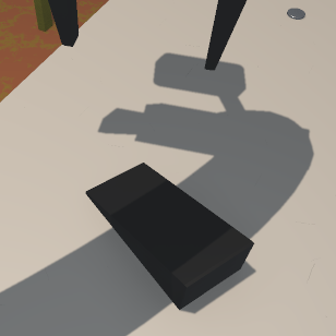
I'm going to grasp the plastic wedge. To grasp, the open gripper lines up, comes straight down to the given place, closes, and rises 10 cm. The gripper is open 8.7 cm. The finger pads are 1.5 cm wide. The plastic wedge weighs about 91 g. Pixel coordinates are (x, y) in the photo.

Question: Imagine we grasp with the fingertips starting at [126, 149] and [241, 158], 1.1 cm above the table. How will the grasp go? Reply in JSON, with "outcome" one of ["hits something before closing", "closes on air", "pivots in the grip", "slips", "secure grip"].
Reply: {"outcome": "closes on air"}
